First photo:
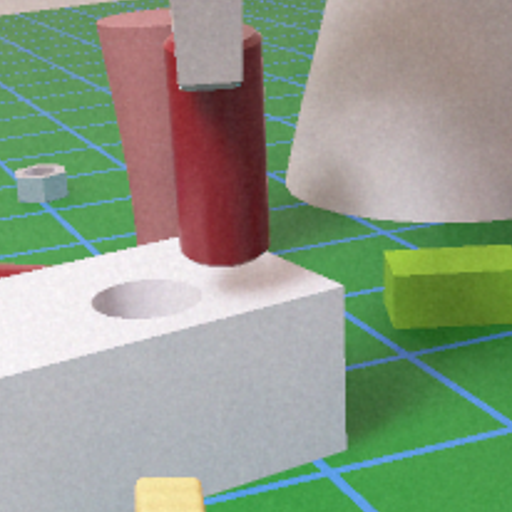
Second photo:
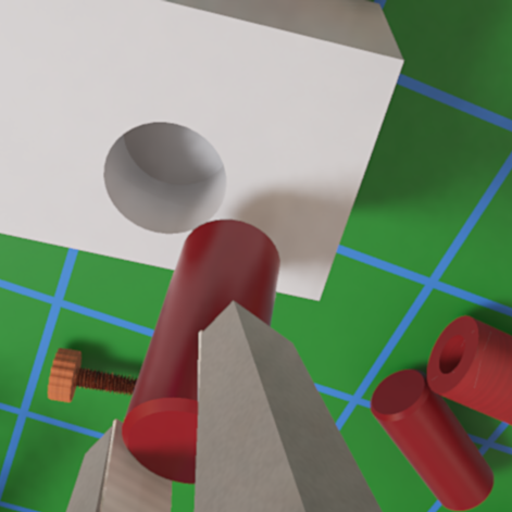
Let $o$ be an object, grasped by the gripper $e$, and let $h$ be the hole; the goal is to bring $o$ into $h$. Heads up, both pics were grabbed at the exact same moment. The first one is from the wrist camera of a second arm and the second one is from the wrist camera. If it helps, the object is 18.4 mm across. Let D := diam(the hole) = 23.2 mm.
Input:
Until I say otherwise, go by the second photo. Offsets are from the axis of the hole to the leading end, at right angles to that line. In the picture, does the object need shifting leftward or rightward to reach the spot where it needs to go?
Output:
It needs shifting leftward.

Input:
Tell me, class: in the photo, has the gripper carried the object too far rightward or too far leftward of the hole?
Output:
It has carried it too far rightward.

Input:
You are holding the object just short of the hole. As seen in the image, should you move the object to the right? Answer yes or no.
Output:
No

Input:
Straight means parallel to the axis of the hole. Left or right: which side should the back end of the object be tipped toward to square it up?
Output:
Right

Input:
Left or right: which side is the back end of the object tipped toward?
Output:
Left

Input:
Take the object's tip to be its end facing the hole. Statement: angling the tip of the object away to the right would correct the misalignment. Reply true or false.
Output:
false

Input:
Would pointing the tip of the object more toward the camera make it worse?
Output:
Yes

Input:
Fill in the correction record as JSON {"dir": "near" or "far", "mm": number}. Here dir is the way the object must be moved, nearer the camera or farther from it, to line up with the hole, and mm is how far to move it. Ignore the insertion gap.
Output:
{"dir": "near", "mm": 8.0}

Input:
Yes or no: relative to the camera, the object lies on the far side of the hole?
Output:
Yes

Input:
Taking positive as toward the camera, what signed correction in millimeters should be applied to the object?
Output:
+8.0 mm
